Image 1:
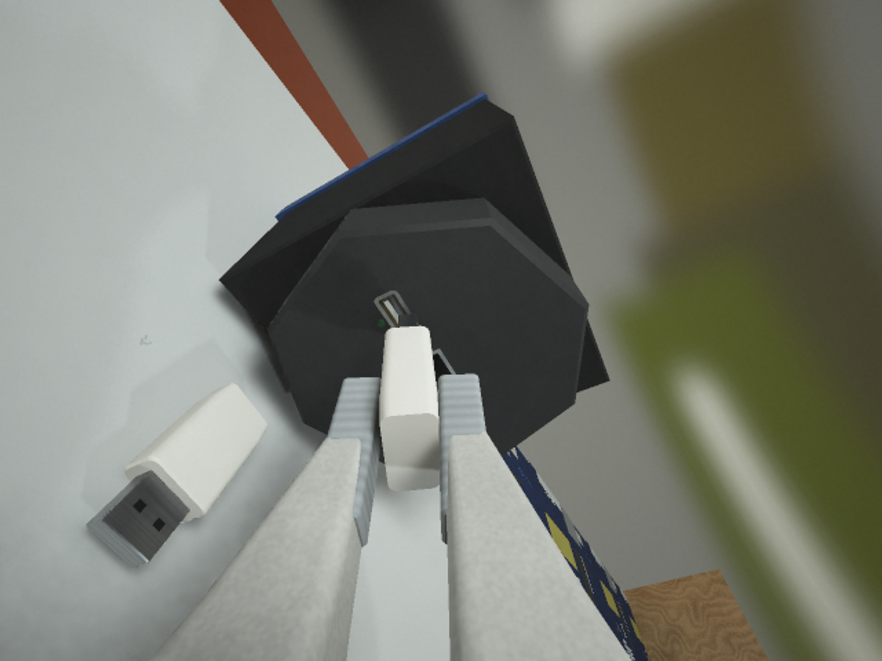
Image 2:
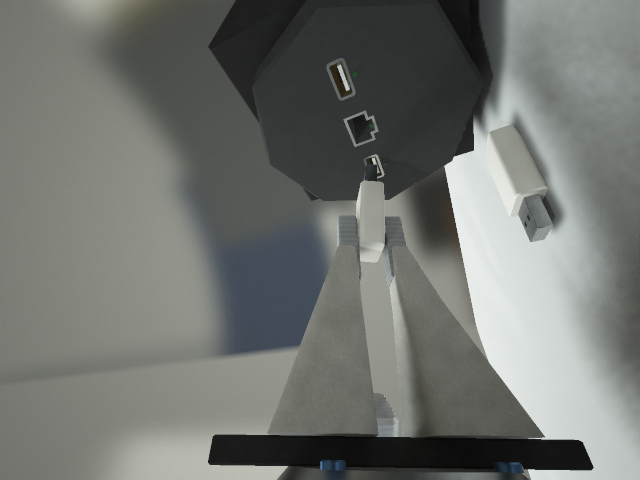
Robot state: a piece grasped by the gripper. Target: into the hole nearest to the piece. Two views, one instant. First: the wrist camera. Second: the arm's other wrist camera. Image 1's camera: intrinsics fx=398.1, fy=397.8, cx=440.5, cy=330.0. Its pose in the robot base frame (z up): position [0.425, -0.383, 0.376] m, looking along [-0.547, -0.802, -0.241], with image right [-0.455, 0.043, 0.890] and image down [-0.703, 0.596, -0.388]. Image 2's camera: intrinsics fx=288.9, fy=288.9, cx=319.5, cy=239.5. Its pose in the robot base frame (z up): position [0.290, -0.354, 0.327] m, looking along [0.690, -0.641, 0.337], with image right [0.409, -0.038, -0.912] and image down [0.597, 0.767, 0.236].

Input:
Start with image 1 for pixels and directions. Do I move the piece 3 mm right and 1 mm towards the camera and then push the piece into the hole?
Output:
Not yet. That move goes the wrong way. Swing the piece's rear end 3° left and 7° away from the camera, pivoting on its tip. Twist it 25° counterclockwise, as seen from its rear end. Shift the piece 3 mm left and 1 mm towards the camera. Then guide it straight in.
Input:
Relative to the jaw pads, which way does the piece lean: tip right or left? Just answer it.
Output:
Left
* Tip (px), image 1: (409, 335)
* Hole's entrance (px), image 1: (398, 315)
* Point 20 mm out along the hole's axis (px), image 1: (391, 362)
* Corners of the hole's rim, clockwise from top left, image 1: (377, 301), (393, 293), (417, 329), (401, 336)
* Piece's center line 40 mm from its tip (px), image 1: (412, 448)
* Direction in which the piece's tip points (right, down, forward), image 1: [-0.08, -0.45, 0.89]
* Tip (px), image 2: (369, 173)
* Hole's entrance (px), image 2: (374, 167)
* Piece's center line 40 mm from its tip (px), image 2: (369, 249)
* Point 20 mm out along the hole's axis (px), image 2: (378, 197)
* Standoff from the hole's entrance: 7 mm
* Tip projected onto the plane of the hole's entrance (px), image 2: (368, 163)
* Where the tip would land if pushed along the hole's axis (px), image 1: (410, 321)
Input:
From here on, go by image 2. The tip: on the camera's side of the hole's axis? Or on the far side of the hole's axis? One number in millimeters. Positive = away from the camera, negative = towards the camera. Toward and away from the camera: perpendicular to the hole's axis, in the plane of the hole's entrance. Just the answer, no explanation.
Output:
-3
